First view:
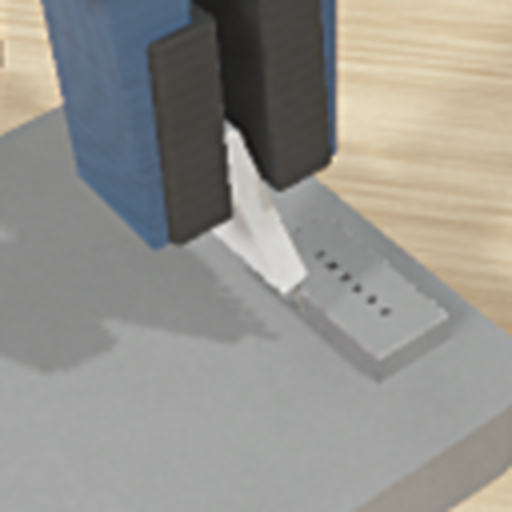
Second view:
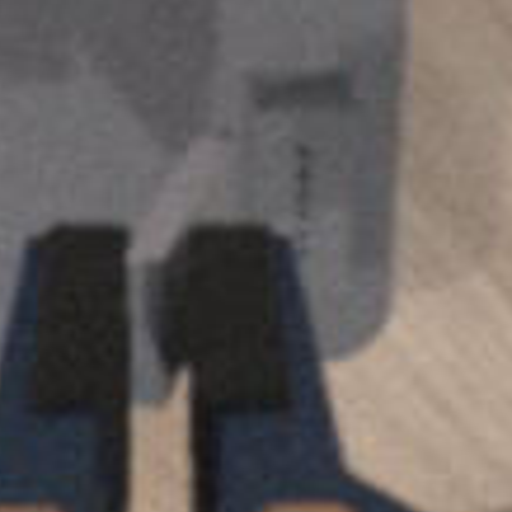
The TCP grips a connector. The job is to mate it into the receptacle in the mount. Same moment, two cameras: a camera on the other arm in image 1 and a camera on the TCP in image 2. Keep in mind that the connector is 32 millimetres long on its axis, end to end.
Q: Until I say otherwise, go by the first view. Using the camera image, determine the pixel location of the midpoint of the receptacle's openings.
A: (351, 282)
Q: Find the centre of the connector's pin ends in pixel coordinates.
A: (271, 282)
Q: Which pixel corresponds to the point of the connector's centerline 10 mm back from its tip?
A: (245, 229)
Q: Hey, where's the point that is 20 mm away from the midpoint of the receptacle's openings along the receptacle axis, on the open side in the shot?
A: (343, 155)
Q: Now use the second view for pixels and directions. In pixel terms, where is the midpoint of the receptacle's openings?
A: (303, 204)
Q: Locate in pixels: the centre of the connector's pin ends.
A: (225, 184)
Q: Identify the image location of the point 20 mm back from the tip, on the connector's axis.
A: (178, 273)
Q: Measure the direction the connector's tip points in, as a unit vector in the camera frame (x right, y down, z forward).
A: [0.25, -0.46, 0.85]
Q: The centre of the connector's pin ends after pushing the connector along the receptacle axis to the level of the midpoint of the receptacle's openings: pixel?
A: (224, 173)
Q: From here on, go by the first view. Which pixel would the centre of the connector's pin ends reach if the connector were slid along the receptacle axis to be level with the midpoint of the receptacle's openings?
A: (273, 297)
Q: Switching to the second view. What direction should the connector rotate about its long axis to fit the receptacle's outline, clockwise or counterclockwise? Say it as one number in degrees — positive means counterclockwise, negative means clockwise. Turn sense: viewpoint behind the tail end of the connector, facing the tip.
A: 2
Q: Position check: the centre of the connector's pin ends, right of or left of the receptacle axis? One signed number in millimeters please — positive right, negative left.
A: -8.1
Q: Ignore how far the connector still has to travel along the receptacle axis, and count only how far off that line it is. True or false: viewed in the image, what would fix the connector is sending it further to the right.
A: True
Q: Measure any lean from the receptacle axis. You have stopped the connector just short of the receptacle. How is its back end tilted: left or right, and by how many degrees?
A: Left, 15°
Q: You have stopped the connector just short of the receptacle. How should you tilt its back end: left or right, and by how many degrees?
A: Right, 15°
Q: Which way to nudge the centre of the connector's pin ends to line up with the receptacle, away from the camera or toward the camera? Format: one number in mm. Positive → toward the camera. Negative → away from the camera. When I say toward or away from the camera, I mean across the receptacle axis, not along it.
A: -5.0
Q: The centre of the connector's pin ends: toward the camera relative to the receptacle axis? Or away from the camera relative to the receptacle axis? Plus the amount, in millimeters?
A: toward, 5.0 mm
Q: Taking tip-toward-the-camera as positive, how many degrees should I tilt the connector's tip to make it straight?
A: 5 degrees
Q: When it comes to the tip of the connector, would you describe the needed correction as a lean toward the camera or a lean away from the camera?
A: Toward
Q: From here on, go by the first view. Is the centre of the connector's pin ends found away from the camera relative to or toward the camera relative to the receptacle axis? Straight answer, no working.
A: toward
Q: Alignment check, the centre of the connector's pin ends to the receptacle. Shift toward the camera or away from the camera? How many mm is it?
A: away, 1.5 mm
